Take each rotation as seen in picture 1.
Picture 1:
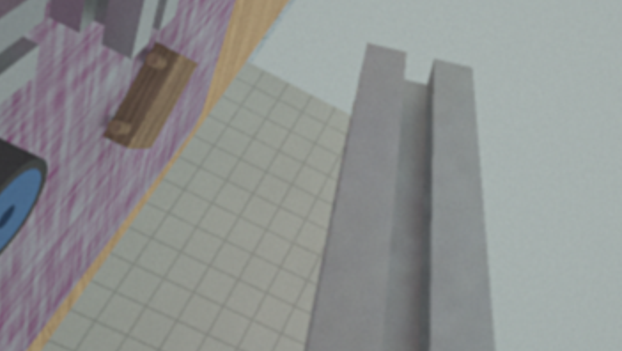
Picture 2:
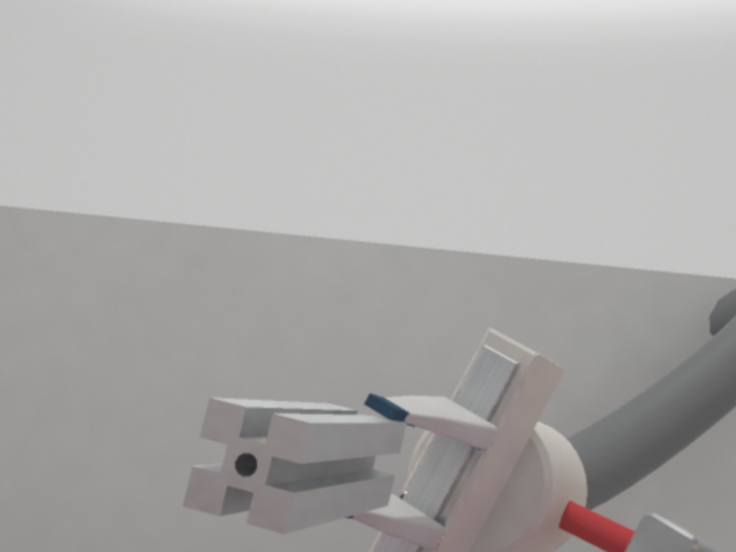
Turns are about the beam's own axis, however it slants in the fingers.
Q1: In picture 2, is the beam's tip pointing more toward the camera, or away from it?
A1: toward
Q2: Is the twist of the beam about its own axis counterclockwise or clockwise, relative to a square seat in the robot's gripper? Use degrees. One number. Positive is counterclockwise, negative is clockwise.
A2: -15.7
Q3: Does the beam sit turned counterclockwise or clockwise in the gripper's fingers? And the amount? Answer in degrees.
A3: clockwise, 15.7 degrees
